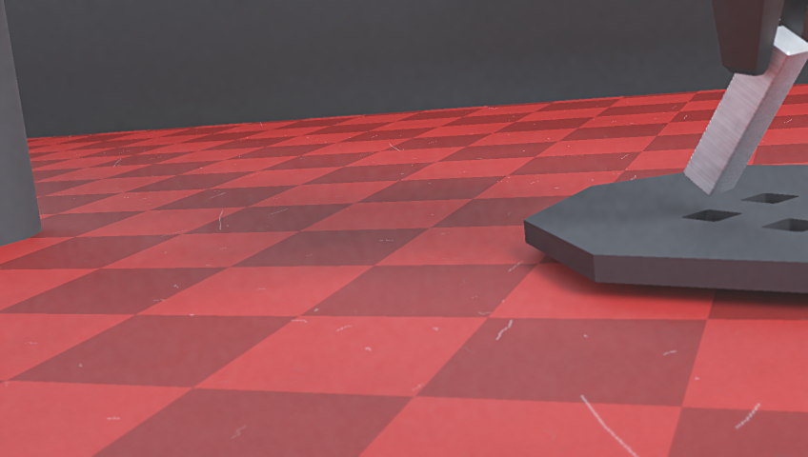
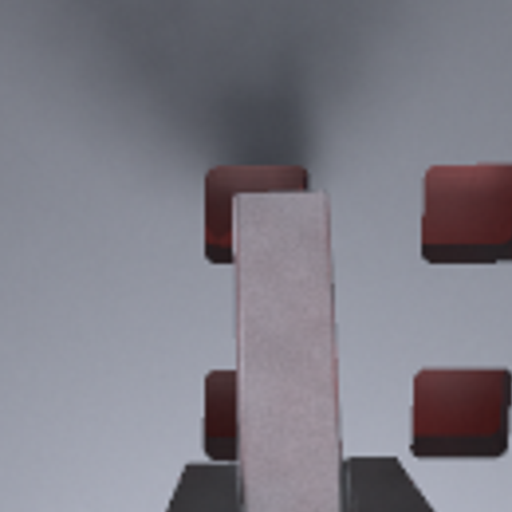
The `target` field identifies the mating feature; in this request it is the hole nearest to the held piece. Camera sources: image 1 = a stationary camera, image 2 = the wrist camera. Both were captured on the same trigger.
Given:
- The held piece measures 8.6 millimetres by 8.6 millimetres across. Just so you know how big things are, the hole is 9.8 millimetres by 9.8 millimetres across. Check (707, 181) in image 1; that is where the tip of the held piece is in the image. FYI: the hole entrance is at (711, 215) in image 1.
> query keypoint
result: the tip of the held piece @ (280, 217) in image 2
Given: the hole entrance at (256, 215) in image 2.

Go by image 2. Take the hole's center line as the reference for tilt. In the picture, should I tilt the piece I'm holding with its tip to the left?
Yes
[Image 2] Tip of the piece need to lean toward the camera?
No
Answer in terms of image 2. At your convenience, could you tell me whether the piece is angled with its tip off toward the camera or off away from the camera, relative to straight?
Toward
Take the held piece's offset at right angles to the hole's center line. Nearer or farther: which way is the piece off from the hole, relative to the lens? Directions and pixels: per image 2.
Nearer
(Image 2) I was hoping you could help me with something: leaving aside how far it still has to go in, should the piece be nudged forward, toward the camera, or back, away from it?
back
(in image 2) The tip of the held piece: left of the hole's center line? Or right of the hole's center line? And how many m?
Right, 0.0022 m
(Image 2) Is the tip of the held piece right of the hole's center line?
Yes
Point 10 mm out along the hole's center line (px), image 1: (709, 170)
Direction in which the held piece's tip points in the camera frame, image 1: [-0.24, 0.74, 0.63]
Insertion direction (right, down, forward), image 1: [0.10, 0.97, 0.20]
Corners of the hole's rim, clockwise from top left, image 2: (205, 166), (309, 165), (306, 264), (204, 264)
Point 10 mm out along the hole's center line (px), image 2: (261, 250)
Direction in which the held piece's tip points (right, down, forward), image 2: [0.00, -0.87, 0.49]
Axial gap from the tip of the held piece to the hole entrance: 0.0071 m
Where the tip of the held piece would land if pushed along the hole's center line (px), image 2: (275, 193)
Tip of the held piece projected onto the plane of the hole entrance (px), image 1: (708, 212)
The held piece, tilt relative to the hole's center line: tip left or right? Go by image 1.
Left
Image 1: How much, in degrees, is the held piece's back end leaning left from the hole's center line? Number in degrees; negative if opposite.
-26
